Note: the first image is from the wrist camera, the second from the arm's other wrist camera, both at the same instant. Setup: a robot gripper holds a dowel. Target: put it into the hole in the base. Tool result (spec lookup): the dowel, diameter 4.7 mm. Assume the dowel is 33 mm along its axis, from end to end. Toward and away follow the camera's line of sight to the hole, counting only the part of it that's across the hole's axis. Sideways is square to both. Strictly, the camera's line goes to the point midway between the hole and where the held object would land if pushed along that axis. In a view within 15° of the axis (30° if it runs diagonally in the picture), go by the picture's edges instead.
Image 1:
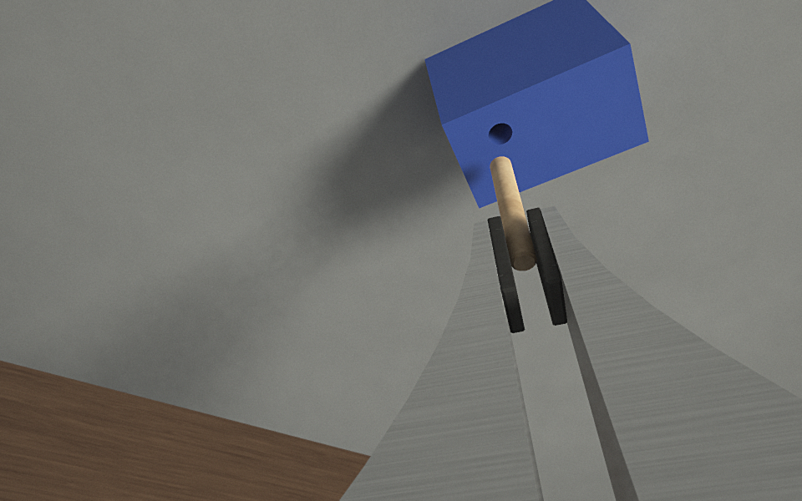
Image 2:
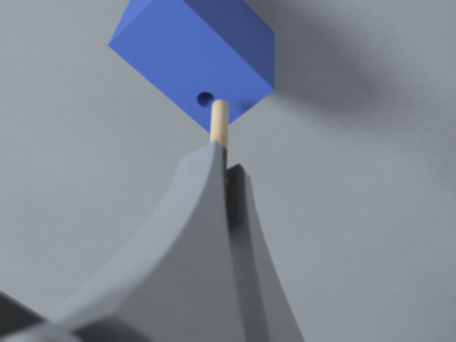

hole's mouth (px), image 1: (500, 134)
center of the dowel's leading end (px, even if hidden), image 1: (500, 164)
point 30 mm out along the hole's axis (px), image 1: (533, 213)
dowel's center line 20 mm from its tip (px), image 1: (513, 220)
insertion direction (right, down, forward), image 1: [-0.07, -0.63, 0.77]
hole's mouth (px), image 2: (205, 99)
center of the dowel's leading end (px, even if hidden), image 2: (220, 105)
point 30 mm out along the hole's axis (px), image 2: (194, 163)
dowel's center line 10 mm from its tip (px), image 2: (219, 127)
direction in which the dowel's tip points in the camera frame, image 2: [0.01, -0.68, 0.73]
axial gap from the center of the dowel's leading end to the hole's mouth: 5 mm
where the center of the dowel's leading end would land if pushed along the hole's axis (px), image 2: (222, 96)
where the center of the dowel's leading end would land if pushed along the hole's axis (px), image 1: (496, 153)
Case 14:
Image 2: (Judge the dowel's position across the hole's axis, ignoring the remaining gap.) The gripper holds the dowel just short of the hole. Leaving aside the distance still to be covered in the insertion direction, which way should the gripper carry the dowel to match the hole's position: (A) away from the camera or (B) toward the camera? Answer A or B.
A
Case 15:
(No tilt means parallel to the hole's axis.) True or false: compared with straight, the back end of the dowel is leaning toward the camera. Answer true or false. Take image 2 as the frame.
false
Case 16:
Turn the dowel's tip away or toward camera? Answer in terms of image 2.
away
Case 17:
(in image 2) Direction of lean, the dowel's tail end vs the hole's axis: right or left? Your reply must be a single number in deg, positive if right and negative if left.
3.0
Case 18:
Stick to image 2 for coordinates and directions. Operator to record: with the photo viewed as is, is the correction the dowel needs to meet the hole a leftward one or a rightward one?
Leftward
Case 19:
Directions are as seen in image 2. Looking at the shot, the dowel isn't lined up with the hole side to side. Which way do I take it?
Left
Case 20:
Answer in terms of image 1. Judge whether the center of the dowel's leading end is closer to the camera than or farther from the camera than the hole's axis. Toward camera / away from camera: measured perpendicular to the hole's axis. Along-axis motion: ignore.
farther
